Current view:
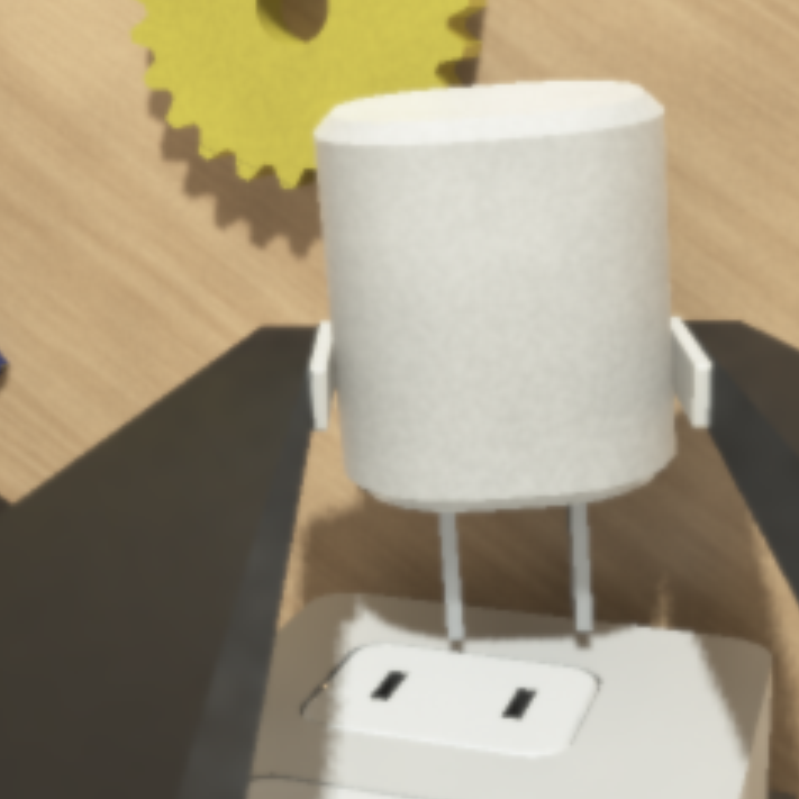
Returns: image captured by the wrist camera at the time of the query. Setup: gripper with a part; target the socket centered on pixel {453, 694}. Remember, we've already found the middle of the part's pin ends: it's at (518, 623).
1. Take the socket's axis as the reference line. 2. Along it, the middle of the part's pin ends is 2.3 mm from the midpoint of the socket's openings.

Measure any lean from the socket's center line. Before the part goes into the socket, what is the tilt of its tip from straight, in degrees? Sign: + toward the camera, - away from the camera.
-4°
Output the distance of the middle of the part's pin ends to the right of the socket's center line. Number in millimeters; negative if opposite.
+6
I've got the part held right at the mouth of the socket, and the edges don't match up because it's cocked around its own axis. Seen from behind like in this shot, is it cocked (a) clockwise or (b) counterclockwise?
b
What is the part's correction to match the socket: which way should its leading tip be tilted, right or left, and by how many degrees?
Left, 4 degrees
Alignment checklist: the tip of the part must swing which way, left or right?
left
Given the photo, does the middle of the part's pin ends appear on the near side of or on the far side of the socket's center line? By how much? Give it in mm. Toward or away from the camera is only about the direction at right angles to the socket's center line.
far side, 12 mm
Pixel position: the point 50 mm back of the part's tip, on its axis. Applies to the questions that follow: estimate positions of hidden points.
(488, 128)
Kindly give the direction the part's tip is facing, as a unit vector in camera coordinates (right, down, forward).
[0.08, 0.97, 0.25]
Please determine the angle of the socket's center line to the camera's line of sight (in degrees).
66 deg
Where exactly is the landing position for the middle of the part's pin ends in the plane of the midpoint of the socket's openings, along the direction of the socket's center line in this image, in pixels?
(518, 645)
